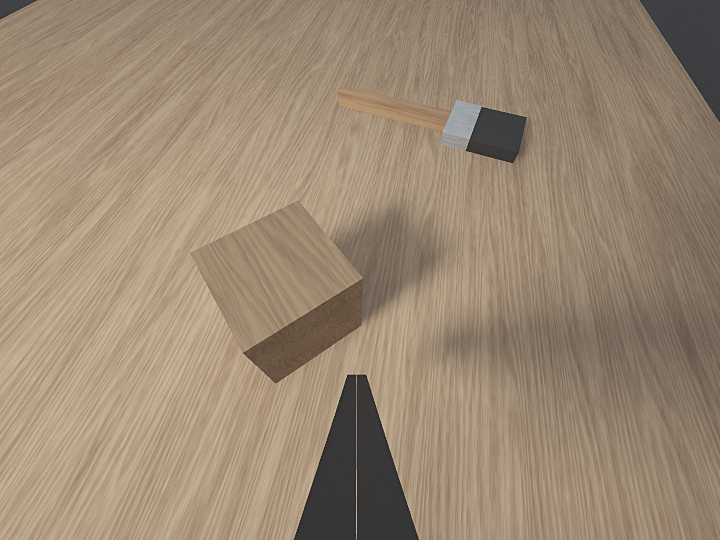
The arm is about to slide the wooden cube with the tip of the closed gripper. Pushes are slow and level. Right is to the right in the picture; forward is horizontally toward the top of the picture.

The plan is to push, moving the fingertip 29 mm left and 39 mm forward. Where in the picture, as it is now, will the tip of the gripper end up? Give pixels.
(301, 310)

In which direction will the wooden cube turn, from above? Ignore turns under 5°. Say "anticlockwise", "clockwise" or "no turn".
no turn

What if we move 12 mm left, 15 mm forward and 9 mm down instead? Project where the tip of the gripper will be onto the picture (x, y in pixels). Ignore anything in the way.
(332, 361)

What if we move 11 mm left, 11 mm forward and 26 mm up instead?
(329, 348)

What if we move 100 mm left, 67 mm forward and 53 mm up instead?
(116, 193)

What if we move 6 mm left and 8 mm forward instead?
(344, 370)

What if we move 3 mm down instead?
(356, 390)

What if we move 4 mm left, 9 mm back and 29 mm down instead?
(349, 418)
